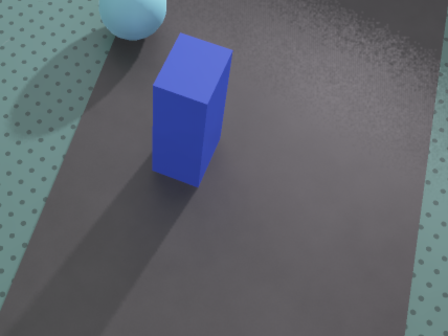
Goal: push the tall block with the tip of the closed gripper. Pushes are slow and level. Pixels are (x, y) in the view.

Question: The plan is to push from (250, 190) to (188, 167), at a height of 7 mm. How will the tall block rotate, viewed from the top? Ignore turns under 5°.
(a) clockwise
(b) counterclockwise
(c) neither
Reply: a
